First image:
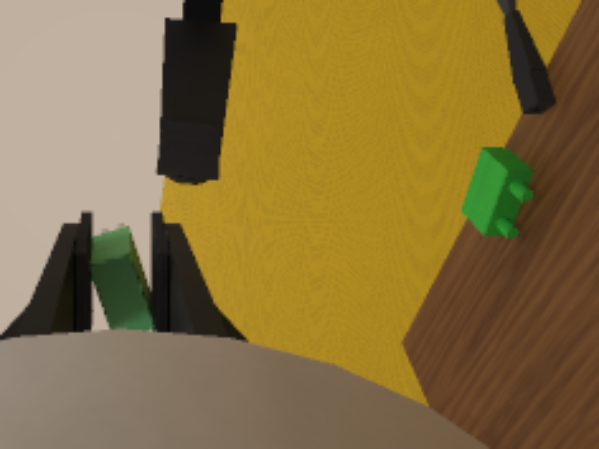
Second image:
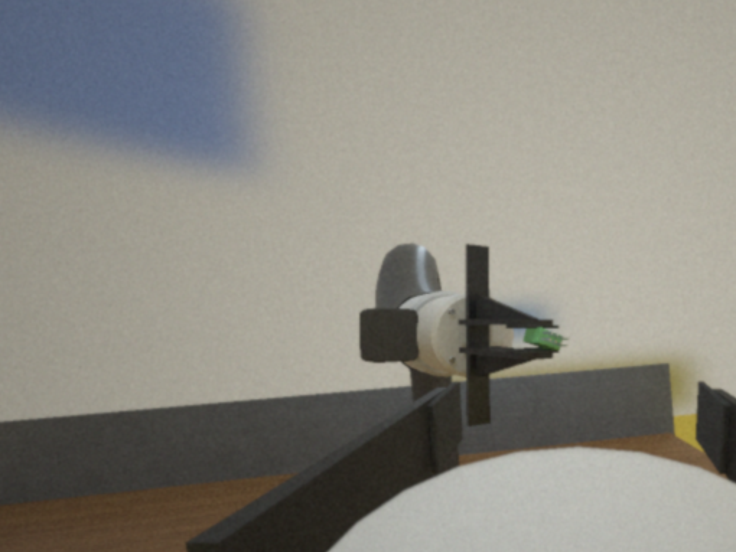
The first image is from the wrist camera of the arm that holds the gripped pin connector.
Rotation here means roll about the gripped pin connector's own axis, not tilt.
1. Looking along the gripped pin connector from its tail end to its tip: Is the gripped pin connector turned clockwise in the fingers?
No

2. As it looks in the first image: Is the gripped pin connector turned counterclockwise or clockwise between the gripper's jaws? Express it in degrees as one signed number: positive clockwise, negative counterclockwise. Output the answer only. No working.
-18

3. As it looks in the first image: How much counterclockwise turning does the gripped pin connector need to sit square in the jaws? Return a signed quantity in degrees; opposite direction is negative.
-18

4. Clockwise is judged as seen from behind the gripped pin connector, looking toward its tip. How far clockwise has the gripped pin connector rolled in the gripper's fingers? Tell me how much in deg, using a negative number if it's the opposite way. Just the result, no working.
-18
